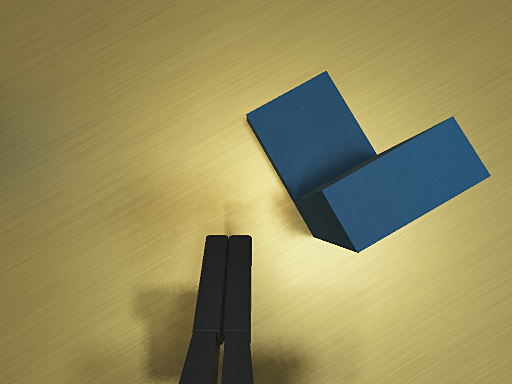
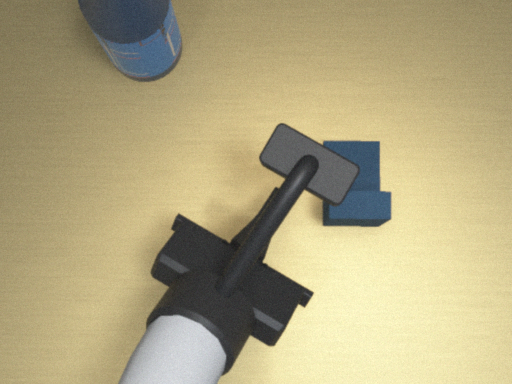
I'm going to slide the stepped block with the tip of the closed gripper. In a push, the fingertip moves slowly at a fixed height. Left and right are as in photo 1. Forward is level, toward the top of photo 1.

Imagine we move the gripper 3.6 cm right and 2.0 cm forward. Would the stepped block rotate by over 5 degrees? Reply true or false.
false

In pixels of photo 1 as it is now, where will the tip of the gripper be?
(319, 192)

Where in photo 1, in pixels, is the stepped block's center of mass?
(348, 175)

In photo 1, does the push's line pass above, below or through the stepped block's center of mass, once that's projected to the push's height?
Through it

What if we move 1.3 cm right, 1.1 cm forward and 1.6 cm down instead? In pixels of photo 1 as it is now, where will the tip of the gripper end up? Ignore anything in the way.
(260, 216)

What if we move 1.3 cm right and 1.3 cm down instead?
(262, 240)

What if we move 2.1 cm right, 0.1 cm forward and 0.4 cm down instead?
(282, 239)

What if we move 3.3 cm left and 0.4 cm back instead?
(146, 254)
